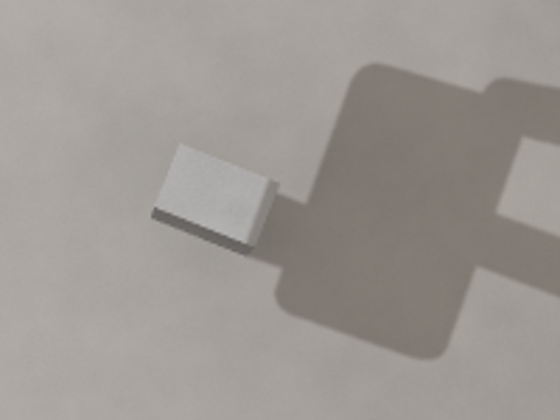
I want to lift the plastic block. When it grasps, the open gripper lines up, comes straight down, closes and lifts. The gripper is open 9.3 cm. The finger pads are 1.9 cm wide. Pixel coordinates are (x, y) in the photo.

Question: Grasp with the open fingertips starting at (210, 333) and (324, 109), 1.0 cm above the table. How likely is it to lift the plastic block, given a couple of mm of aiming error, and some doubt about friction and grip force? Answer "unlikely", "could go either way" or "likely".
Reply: likely
